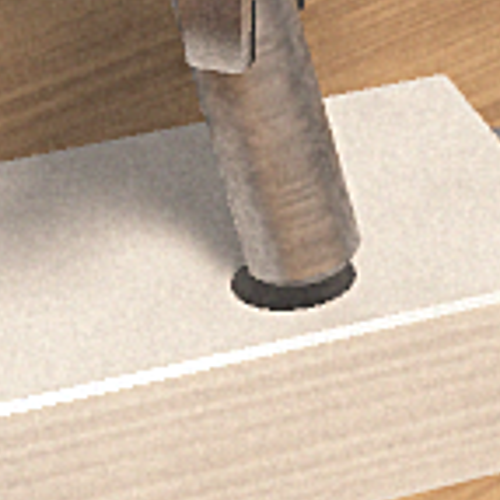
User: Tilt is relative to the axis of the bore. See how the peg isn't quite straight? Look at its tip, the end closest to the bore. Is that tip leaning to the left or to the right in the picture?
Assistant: Right
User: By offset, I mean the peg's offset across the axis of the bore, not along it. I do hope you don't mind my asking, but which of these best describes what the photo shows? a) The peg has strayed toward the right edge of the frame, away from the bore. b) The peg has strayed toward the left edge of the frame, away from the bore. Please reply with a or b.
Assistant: a
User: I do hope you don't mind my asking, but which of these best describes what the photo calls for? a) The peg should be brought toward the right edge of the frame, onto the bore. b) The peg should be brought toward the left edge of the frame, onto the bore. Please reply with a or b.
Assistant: b
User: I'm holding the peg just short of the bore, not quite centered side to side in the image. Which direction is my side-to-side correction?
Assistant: Leftward.
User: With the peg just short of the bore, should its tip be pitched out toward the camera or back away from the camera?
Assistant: Back away from the camera
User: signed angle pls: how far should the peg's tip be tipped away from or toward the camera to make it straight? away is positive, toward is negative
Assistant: +4°
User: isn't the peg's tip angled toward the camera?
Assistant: yes
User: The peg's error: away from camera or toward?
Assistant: Toward the camera.
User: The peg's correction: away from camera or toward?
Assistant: Away from the camera.
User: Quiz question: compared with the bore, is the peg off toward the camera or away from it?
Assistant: Toward it
